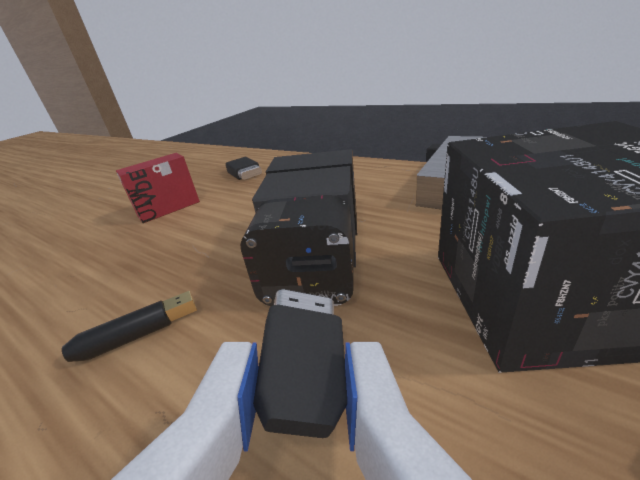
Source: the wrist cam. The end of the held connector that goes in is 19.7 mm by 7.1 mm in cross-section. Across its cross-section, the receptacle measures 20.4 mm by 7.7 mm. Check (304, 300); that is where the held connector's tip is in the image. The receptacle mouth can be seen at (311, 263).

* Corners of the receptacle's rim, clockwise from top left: (284, 257), (335, 254), (337, 270), (288, 272)
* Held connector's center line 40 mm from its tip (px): (299, 425)
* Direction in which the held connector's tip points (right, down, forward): [0.00, -0.62, 0.78]
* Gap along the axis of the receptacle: 23.1 mm
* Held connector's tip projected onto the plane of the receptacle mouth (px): (311, 260)
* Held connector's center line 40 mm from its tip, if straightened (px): (283, 417)
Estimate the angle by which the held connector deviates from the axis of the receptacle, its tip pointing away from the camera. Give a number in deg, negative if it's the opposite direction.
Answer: -4.1
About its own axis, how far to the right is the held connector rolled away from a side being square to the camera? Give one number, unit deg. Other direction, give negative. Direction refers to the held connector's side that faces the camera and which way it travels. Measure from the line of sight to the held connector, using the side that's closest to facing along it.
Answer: +12.8
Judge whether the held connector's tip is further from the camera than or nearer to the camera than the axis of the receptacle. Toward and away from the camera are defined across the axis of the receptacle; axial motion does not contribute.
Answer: Nearer
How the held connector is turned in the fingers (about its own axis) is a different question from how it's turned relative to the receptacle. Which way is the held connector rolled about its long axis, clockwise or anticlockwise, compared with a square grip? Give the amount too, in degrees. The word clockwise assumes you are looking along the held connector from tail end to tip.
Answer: Clockwise, 15.7 deg
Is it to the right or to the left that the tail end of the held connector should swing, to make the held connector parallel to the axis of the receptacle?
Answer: Left
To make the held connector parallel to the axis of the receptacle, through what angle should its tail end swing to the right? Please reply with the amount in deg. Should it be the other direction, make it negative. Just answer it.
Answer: -6.1
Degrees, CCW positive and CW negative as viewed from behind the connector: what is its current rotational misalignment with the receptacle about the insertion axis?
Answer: -23.4°
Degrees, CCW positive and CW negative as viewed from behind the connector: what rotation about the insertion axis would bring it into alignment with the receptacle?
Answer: 23.4°
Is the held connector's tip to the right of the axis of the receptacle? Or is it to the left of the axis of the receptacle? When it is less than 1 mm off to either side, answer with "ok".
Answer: ok
